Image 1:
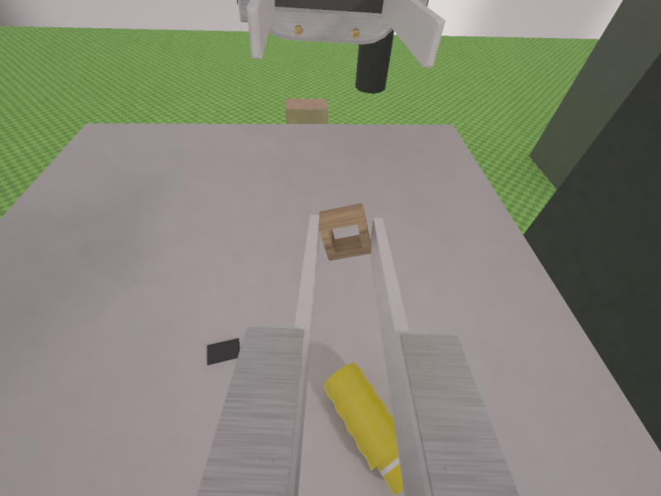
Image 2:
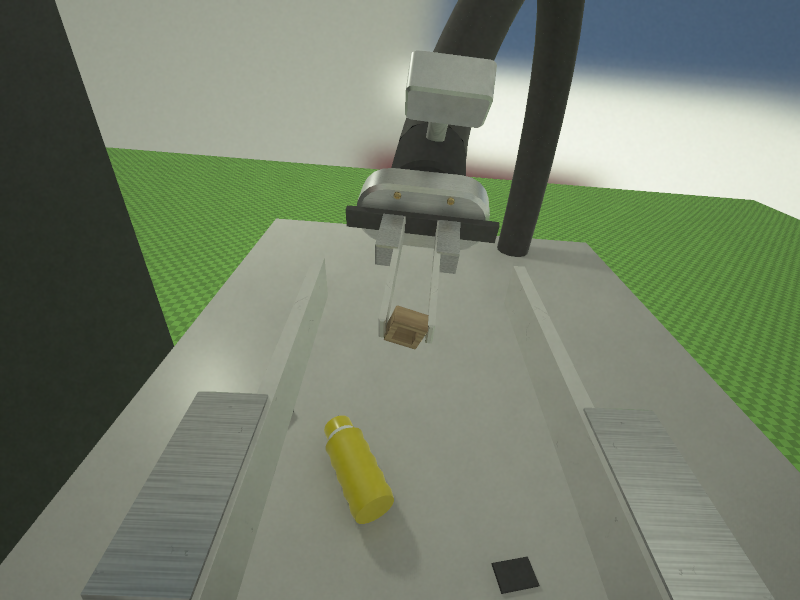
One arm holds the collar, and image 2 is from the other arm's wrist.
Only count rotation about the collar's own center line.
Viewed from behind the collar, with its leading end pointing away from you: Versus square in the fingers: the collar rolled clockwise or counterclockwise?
counterclockwise
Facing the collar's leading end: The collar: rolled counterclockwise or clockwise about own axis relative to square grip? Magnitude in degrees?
clockwise, 16°
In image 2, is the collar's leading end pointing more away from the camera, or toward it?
toward
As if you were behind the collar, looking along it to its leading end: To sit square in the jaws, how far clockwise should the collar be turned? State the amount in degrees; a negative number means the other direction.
16
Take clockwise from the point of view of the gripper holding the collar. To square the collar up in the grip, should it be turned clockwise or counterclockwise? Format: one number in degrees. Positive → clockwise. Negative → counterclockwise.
16
